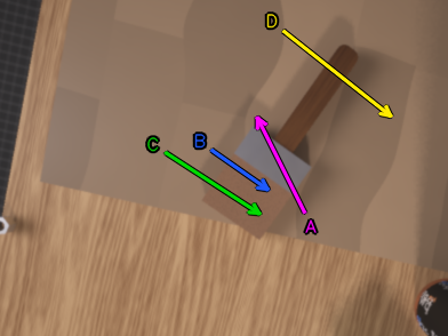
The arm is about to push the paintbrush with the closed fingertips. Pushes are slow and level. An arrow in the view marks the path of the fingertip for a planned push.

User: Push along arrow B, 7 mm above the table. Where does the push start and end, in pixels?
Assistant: From (212, 150) to (267, 189)

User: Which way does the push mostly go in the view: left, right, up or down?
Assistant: right

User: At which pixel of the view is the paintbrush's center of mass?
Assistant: (277, 154)

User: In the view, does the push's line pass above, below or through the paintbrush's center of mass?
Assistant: Below it

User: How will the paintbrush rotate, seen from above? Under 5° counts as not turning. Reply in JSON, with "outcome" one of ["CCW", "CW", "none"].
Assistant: {"outcome": "CCW"}
